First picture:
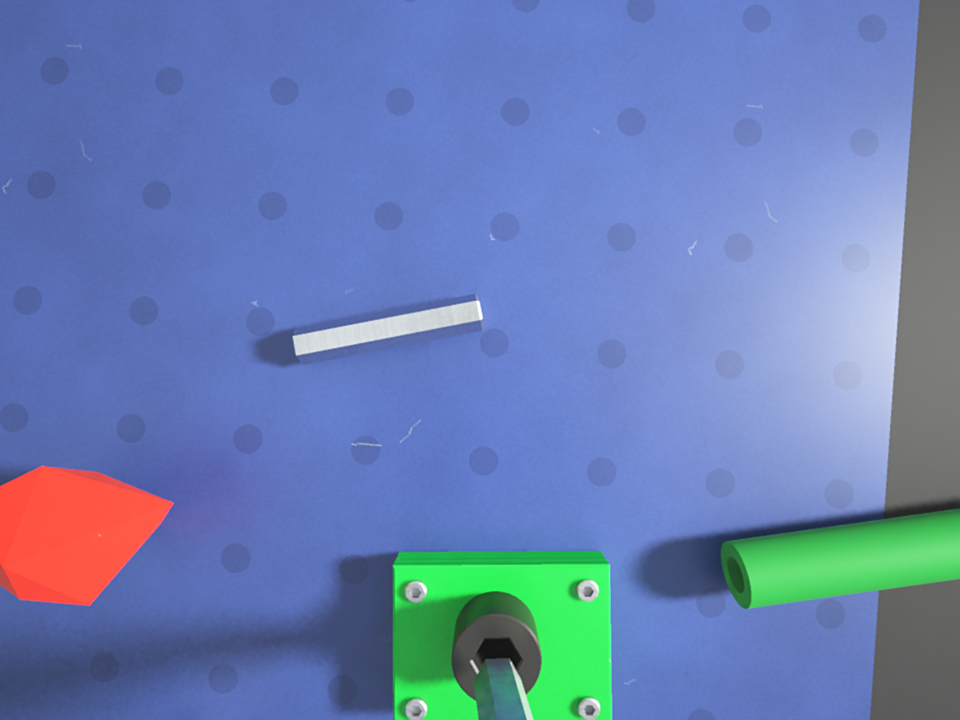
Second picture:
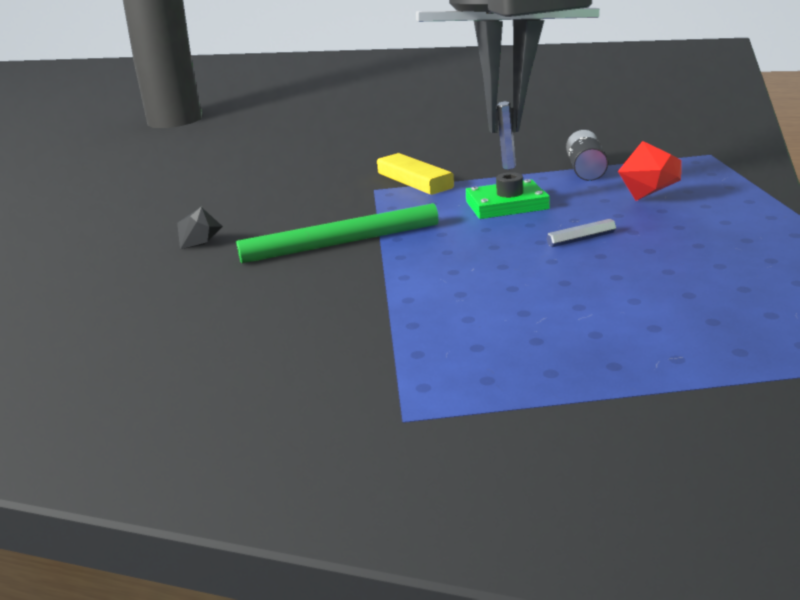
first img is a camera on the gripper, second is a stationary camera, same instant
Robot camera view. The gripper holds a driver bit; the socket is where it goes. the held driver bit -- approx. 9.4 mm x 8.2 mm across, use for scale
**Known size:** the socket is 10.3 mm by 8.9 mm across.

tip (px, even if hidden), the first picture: (496, 679)
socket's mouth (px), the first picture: (496, 660)
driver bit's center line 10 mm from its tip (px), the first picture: (502, 706)
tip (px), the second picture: (509, 167)
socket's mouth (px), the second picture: (509, 176)
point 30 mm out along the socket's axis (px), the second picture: (508, 135)
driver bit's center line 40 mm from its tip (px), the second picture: (504, 112)
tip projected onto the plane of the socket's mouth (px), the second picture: (509, 176)
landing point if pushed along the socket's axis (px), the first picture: (496, 660)
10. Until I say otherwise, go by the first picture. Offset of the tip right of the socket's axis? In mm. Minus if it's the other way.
-0.1
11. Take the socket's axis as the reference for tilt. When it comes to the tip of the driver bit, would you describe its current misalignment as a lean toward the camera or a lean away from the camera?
Away
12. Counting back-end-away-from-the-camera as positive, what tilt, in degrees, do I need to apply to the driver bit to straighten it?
4 degrees
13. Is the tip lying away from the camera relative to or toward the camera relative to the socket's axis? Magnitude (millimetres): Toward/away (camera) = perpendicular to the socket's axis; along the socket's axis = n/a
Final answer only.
toward, 0.1 mm
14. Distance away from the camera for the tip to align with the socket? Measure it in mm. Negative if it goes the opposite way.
0.1
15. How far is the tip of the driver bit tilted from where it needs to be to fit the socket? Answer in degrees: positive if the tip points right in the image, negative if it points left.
-5°
